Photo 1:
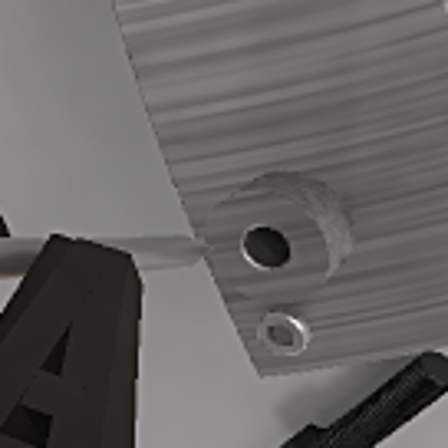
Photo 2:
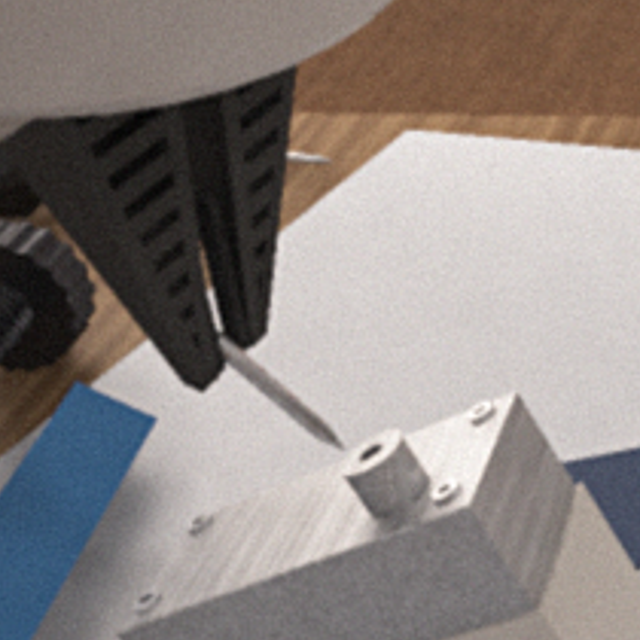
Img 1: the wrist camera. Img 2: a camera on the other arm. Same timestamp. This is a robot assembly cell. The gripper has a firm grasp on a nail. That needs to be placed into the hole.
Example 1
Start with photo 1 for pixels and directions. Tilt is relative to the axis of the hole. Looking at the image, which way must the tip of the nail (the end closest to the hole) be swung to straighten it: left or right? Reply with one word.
left

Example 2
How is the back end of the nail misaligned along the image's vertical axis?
Tilted up

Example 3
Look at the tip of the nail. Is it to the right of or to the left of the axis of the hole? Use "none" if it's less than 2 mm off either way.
left

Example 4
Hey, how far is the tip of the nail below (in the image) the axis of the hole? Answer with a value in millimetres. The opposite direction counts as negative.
-0.2
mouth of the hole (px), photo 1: (265, 248)
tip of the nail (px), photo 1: (211, 248)
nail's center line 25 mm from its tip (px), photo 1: (33, 258)
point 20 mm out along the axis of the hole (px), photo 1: (185, 311)
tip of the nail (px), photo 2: (344, 449)
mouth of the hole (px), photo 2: (370, 452)
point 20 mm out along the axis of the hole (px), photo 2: (306, 357)
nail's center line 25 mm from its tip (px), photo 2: (229, 352)
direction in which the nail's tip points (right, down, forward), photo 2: [0.70, 0.63, 0.34]
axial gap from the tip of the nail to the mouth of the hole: 3.8 mm
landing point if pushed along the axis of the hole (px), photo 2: (356, 467)
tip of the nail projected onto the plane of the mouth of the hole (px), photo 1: (225, 238)
